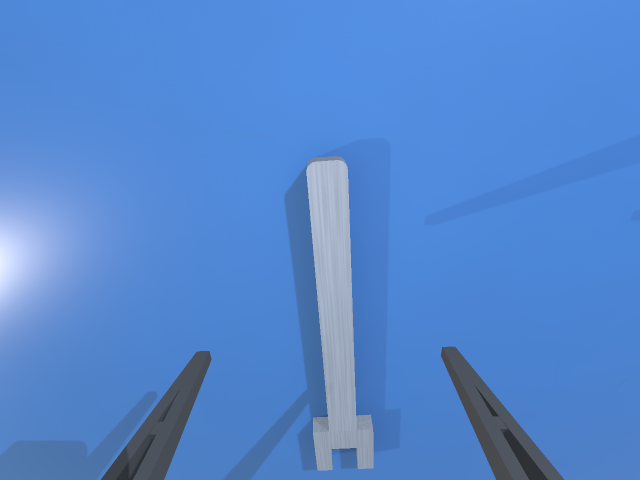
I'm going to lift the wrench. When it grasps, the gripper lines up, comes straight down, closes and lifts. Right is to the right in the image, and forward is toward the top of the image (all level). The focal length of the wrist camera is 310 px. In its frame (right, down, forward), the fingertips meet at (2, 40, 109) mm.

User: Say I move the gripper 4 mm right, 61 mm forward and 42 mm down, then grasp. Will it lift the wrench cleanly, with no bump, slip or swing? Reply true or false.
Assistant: false
